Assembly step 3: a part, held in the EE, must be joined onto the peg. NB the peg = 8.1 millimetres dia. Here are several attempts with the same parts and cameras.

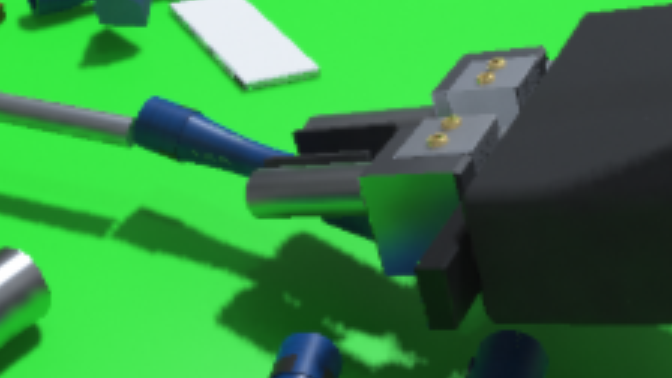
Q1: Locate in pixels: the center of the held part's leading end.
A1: (147, 121)

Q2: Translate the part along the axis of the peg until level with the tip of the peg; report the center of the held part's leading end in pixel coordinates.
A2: (140, 120)

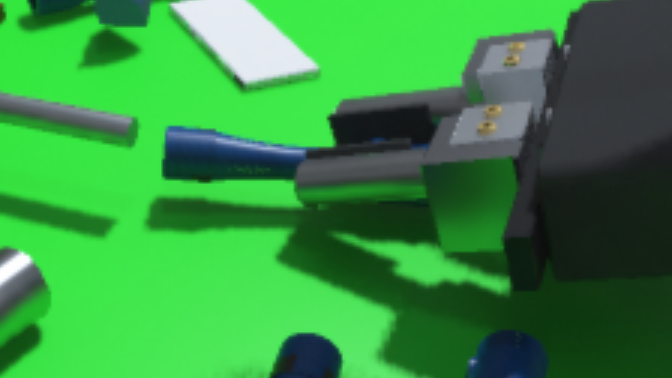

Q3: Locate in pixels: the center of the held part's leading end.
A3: (164, 152)

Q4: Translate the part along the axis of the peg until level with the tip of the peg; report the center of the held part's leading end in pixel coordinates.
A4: (141, 147)

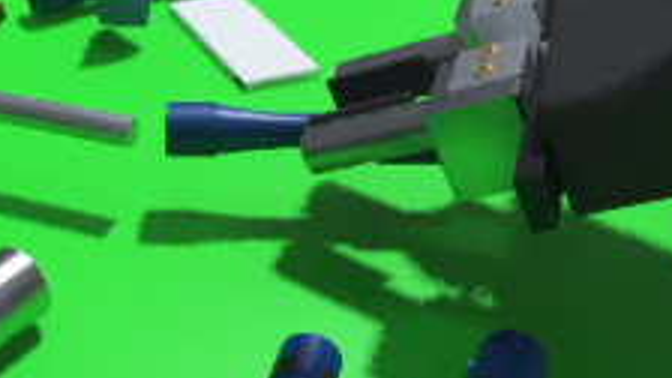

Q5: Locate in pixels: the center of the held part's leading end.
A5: (166, 129)

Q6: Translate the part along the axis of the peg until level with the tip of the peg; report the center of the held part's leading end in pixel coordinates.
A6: (139, 124)

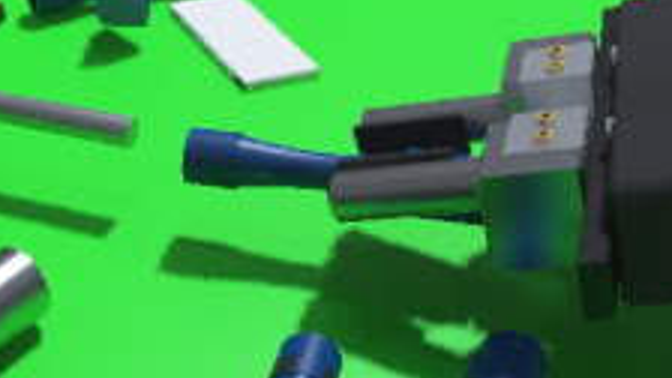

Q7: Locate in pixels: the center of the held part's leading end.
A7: (188, 155)

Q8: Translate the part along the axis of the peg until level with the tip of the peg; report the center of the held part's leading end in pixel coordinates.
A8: (126, 142)

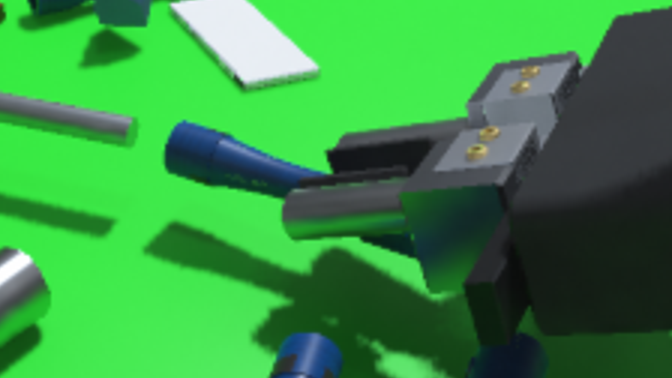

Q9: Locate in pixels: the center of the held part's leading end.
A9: (177, 147)

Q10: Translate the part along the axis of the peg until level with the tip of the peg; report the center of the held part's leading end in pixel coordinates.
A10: (133, 138)

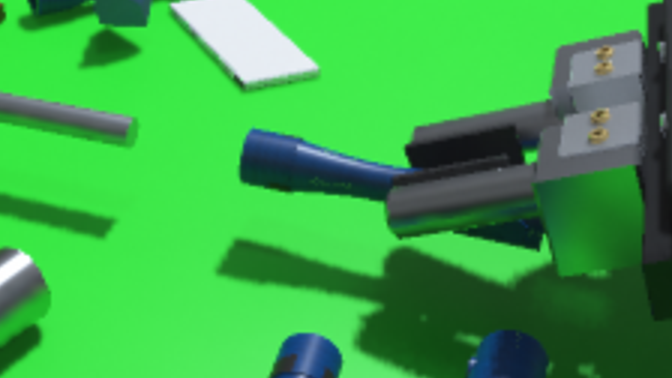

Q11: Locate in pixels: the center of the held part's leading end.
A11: (247, 155)

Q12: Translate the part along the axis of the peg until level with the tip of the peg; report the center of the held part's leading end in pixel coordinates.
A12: (132, 133)

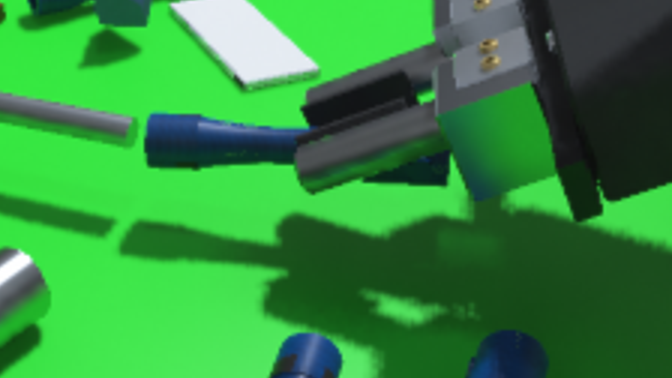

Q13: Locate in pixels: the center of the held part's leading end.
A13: (150, 140)

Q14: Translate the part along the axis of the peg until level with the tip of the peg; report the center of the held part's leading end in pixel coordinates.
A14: (130, 136)

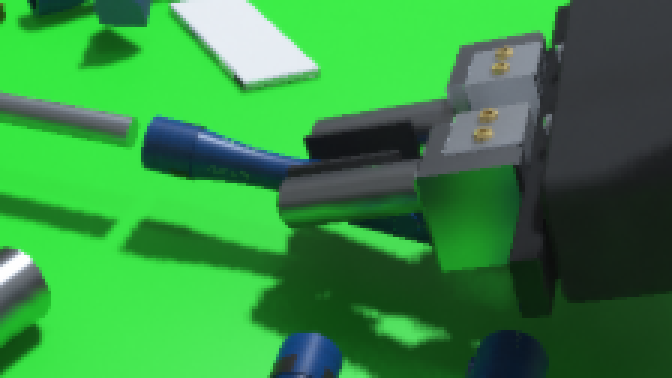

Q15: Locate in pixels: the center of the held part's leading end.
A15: (150, 142)

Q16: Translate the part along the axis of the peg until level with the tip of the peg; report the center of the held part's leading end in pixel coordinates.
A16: (131, 138)
